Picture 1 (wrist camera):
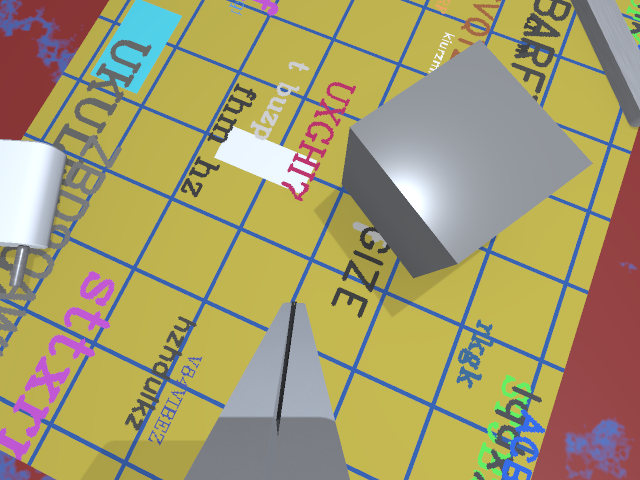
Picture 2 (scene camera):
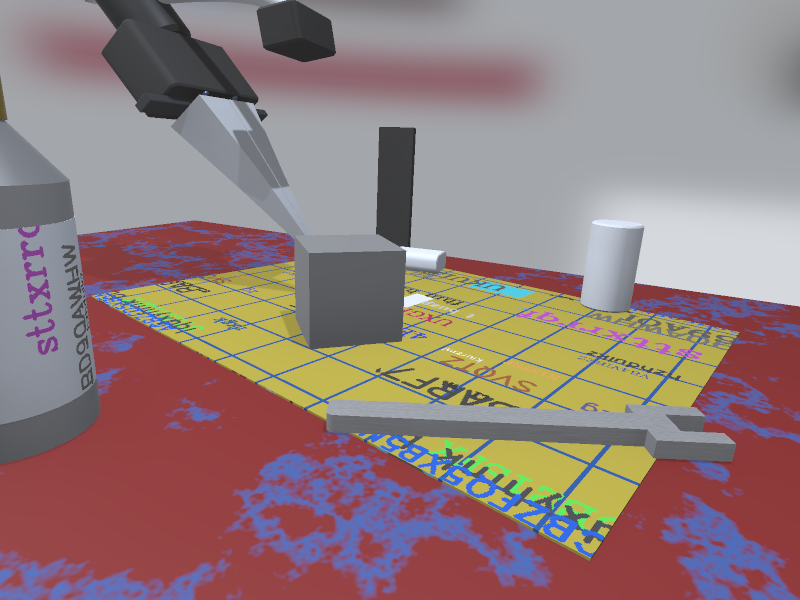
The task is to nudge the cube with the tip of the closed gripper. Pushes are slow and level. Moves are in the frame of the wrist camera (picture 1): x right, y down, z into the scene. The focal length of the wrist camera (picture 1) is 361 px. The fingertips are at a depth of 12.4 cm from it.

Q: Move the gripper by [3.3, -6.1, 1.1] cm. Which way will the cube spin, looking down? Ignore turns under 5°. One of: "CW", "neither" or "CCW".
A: CW

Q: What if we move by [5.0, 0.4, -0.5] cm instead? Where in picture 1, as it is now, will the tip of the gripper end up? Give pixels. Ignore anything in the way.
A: [443, 325]

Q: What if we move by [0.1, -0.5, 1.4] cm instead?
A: [299, 287]

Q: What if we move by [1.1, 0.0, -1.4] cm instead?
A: [325, 317]

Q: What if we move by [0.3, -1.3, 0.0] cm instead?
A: [304, 270]
